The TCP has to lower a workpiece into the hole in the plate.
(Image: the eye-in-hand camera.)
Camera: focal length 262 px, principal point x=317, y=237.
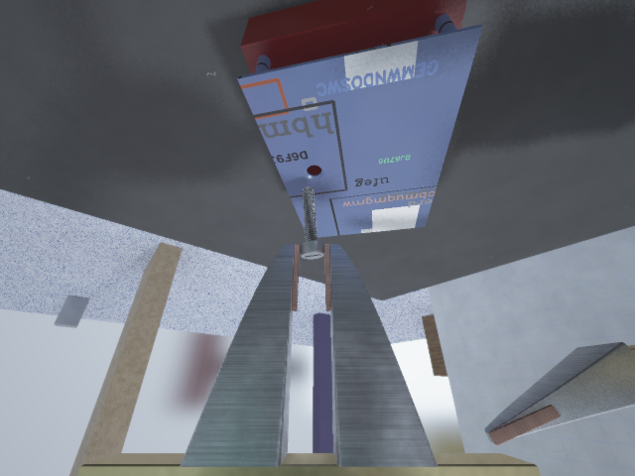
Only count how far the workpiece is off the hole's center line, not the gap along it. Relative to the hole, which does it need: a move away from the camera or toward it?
toward
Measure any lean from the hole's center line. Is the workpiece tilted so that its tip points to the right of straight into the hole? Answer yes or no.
no
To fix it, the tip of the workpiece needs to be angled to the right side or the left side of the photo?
It needs to be angled to the right side.
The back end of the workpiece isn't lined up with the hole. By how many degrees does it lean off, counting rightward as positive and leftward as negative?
+5°
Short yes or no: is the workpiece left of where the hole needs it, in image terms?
Yes
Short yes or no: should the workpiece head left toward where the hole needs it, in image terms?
No
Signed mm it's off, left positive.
3 mm
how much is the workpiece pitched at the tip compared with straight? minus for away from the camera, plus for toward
+8°
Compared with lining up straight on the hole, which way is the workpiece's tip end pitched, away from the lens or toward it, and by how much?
Toward the lens, 8°
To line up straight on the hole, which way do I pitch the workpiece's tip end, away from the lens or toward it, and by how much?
Away from the lens, 8°
